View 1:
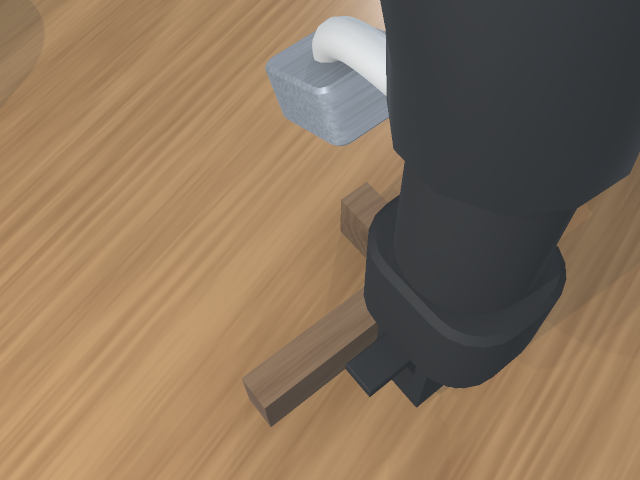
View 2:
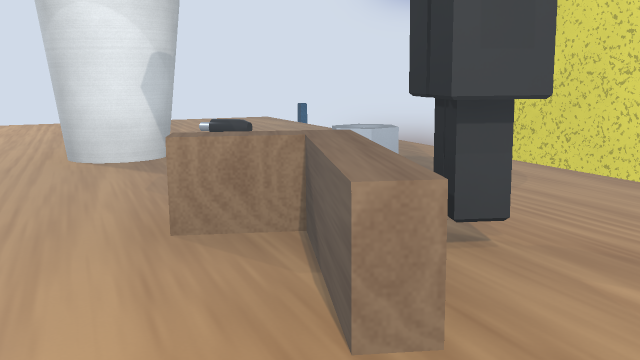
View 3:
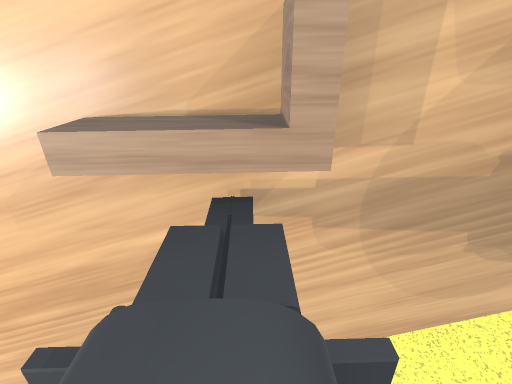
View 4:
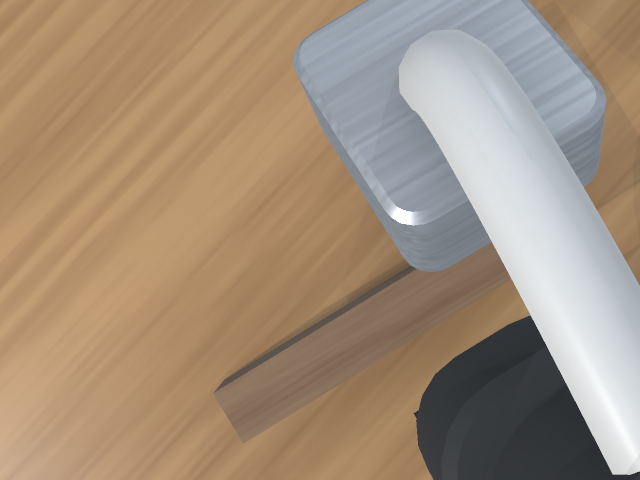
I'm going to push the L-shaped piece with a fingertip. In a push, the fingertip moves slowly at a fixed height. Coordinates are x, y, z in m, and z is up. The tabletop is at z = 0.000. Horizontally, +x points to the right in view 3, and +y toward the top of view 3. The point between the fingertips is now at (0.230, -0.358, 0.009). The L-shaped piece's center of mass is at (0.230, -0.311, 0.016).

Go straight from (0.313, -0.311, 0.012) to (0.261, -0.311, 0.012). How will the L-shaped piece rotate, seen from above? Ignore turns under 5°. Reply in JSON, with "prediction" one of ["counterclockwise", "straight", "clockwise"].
{"prediction": "straight"}
